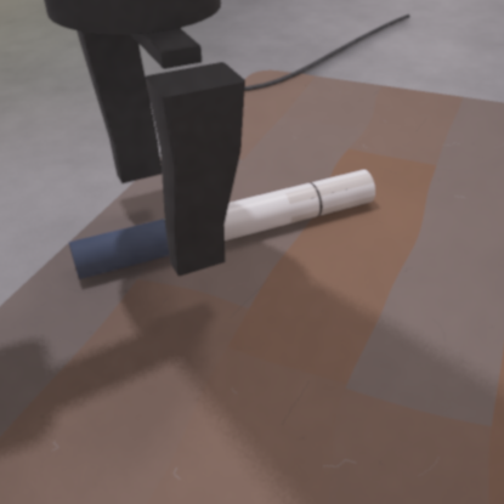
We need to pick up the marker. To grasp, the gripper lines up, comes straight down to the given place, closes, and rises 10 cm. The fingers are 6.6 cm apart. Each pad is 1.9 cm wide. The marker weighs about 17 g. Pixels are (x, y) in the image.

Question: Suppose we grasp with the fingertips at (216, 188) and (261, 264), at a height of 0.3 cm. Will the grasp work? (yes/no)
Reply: yes
